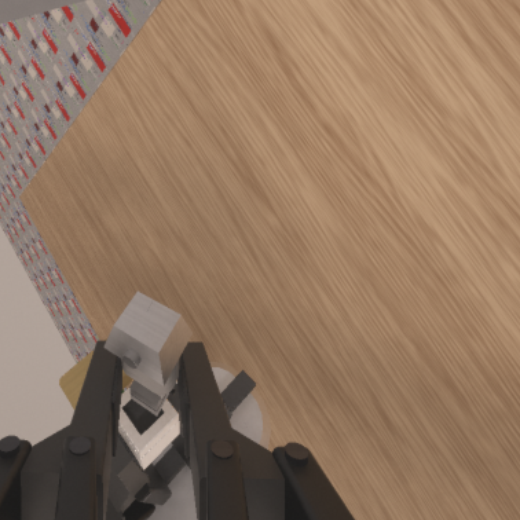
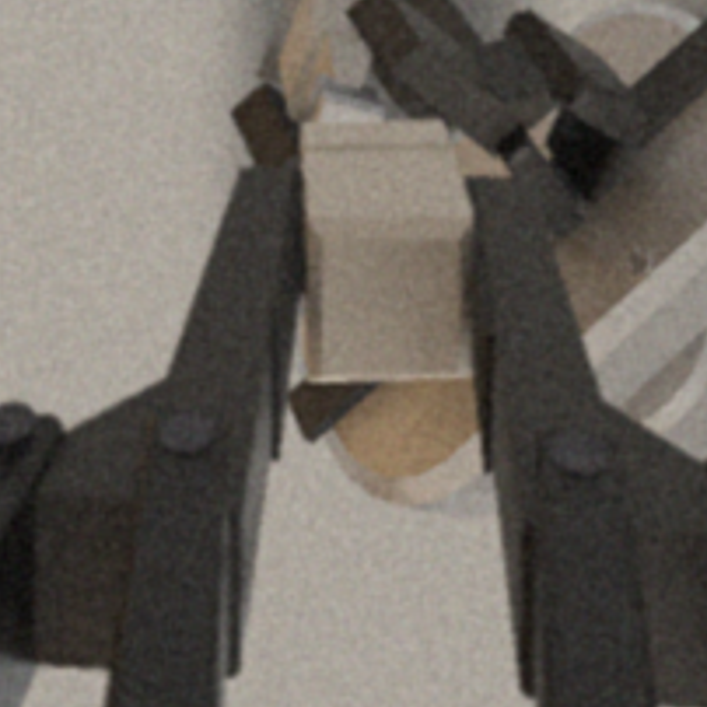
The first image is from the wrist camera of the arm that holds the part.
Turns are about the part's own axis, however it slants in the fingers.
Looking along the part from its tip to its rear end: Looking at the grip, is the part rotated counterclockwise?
yes
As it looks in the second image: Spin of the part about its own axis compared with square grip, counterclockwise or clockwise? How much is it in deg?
counterclockwise, 32 degrees
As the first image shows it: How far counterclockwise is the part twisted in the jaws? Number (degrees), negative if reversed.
-32
